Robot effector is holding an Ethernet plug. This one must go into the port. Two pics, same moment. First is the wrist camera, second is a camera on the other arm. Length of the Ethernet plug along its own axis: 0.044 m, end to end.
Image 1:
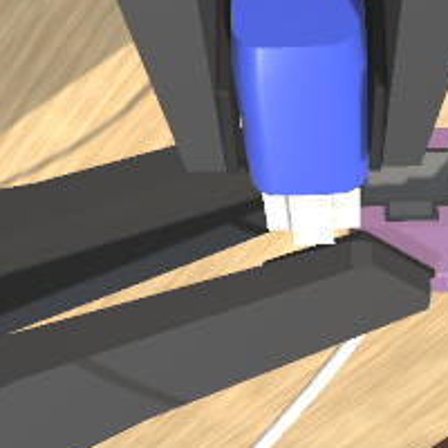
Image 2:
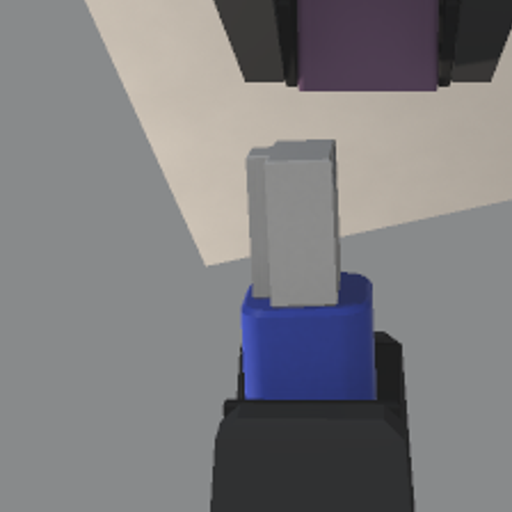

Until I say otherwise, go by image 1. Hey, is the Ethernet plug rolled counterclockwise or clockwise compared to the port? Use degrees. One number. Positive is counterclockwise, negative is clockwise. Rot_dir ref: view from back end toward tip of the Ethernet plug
1
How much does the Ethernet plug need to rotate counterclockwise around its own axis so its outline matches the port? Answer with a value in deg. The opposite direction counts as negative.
-1
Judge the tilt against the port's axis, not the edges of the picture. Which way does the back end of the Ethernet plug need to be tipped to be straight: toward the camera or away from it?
The back end needs to be tipped toward the camera.
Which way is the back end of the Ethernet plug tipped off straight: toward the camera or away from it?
The back end is tipped away from the camera.
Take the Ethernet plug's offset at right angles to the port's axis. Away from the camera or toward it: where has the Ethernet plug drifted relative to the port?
Toward it
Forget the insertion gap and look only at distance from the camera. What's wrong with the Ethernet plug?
Too close to the camera.
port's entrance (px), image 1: (409, 176)
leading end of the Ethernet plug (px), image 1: (313, 207)
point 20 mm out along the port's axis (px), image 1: (420, 101)
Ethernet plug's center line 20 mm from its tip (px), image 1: (306, 125)
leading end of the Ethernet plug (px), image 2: (301, 149)
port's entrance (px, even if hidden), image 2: (367, 79)
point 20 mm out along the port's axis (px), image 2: (367, 251)
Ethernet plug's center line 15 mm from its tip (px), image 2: (307, 290)
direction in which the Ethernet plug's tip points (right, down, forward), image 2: [-0.04, -0.99, -0.14]
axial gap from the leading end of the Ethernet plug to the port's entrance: 5.1 mm
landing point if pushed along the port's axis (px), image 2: (300, 100)
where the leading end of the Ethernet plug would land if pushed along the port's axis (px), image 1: (313, 224)
